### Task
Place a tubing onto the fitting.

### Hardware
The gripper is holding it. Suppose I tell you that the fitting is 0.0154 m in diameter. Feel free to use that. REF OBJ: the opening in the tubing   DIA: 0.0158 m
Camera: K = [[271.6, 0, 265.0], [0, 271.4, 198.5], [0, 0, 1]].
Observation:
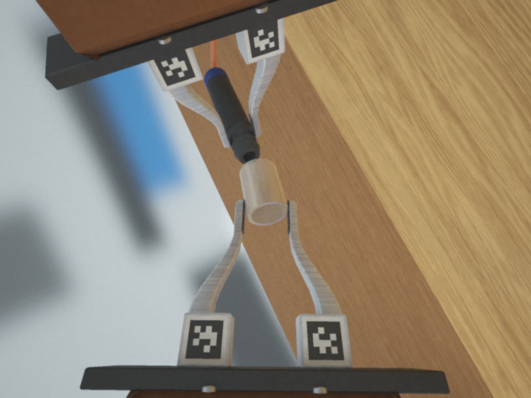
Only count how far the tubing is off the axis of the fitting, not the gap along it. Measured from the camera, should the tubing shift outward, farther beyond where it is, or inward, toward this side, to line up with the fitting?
Outward
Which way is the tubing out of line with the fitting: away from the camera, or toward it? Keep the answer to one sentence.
It is out of line toward the camera.
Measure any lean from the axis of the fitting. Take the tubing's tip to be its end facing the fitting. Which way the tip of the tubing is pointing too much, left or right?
It points too much to the right.
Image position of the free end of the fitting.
[249, 156]
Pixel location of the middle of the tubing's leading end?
[257, 171]
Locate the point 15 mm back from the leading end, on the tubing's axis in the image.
[263, 194]
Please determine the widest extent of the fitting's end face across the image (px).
22
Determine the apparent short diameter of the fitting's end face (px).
15
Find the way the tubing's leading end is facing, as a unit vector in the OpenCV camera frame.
[-0.20, -0.79, 0.58]
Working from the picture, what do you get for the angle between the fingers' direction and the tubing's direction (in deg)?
13.4
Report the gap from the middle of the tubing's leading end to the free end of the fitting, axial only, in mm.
15.5
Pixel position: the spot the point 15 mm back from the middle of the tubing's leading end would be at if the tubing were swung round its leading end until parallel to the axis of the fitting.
[267, 193]
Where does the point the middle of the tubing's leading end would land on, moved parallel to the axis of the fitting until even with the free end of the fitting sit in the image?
[249, 151]
